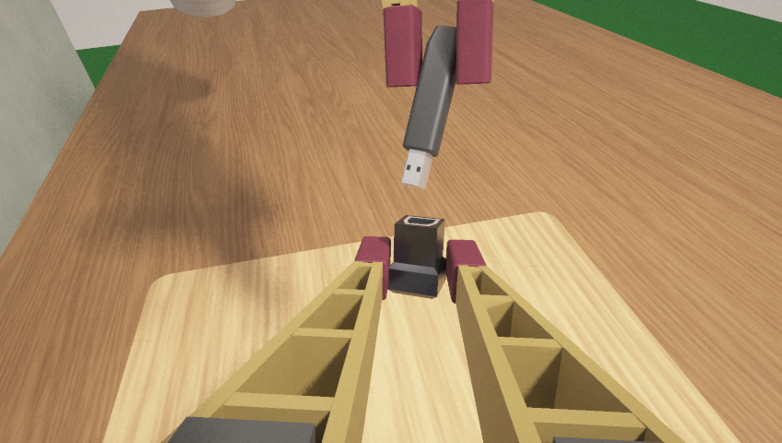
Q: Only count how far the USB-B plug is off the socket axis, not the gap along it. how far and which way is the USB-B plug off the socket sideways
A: 3.4 mm left
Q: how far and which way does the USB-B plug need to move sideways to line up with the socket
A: 3.4 mm right
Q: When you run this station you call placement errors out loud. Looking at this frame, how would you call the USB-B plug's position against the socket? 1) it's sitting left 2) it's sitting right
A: 1
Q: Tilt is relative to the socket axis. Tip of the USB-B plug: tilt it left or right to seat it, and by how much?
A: Right by 11°
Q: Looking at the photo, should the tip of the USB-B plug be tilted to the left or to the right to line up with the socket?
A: To the right.
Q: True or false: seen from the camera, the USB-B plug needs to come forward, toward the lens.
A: True
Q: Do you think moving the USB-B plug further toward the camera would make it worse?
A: No
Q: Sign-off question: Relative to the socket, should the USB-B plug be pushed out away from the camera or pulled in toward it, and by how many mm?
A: In toward the camera, 8.2 mm
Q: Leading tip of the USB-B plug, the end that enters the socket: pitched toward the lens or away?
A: Toward the lens
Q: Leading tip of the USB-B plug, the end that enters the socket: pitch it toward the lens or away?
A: Away
